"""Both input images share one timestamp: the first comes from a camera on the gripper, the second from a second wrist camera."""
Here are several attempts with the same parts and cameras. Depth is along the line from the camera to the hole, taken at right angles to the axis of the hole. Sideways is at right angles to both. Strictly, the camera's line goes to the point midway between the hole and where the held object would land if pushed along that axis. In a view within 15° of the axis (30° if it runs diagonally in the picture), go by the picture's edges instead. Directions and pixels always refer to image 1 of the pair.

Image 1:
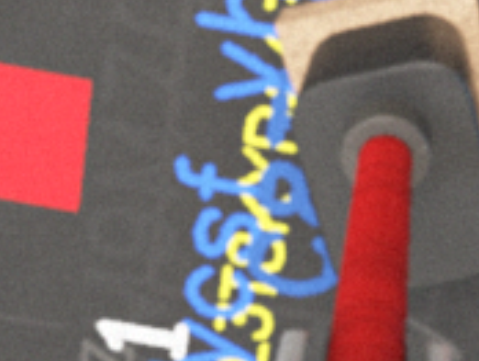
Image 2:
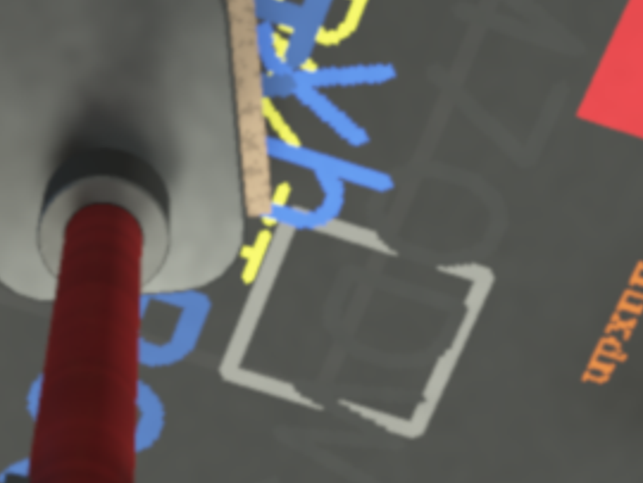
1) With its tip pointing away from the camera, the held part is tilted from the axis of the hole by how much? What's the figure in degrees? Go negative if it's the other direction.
0
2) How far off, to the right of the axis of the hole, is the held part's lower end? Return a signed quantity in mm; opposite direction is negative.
0
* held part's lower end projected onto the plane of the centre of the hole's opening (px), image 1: (385,159)

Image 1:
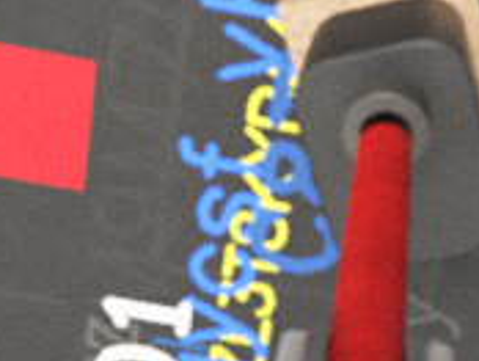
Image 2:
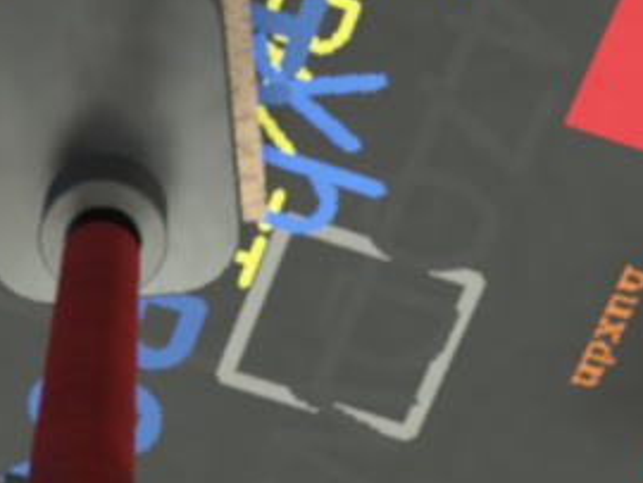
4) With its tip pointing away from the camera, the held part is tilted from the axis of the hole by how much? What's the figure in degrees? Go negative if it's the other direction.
-2
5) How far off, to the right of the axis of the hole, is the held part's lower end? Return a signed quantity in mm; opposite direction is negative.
0
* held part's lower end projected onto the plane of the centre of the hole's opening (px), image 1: (386,135)

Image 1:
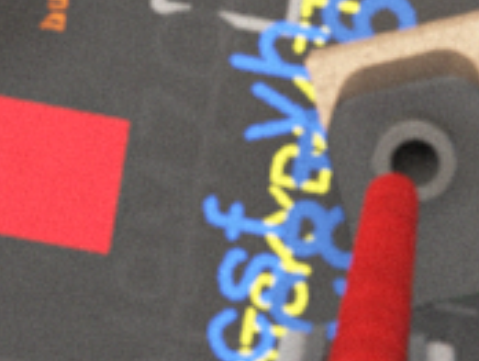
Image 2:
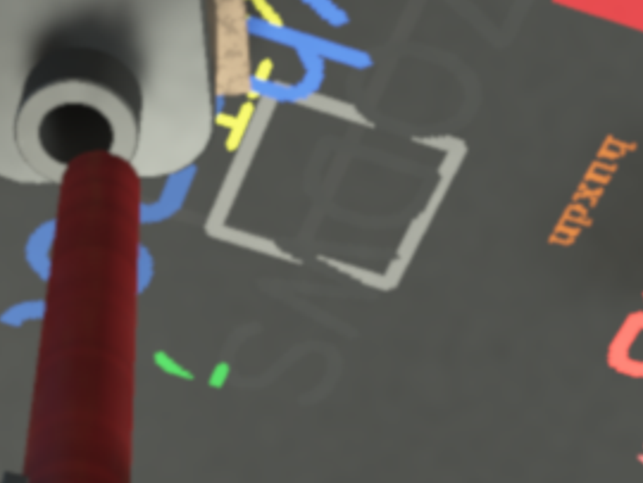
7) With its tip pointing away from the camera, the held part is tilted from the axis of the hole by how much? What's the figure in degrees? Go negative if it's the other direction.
-1
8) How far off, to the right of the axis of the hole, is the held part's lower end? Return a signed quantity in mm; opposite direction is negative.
-4
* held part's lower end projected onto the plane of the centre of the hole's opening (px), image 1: (394,173)

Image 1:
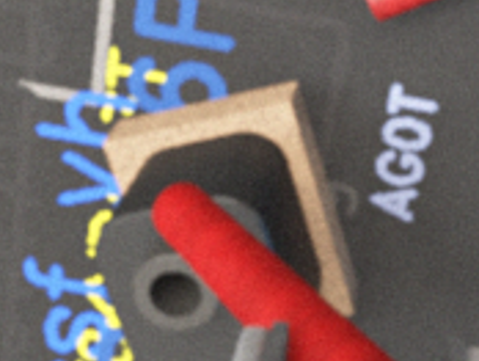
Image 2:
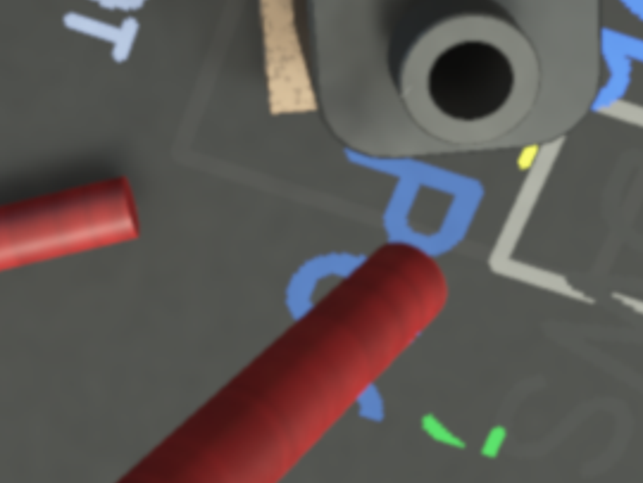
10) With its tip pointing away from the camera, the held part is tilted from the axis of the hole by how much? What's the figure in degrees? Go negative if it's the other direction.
22
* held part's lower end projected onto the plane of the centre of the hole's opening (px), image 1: (191,187)

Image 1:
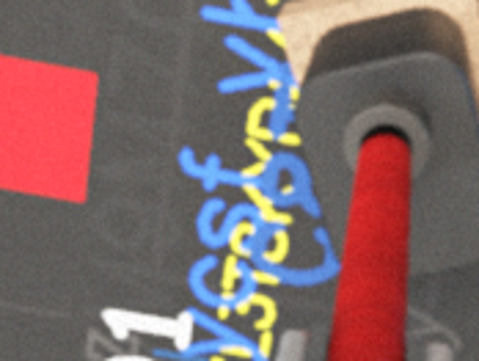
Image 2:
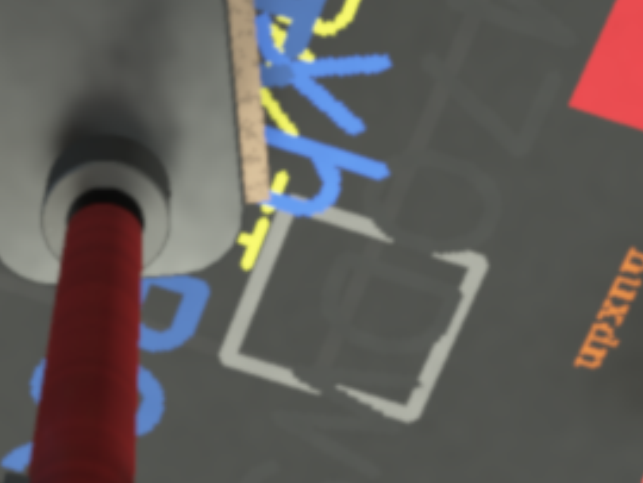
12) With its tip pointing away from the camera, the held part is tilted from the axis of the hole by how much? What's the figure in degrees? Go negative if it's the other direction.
0
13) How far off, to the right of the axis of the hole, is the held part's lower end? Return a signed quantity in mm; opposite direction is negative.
0
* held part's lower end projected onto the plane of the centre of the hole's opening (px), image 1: (386,148)

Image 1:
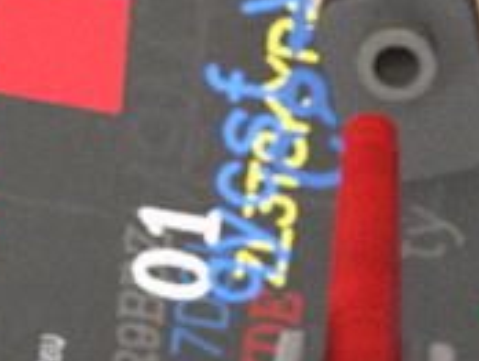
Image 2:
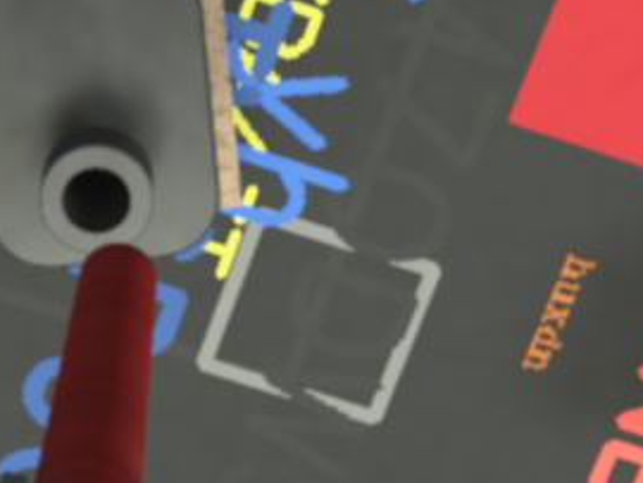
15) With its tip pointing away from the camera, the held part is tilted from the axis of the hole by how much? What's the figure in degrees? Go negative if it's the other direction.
1
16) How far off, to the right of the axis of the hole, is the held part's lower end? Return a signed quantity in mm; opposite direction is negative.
-4
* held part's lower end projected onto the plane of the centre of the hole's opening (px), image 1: (379,67)
